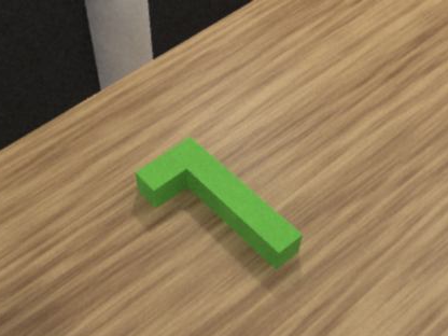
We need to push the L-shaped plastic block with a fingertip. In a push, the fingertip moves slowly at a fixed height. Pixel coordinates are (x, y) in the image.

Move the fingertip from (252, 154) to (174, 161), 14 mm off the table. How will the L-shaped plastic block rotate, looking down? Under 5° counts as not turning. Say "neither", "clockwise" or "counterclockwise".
counterclockwise
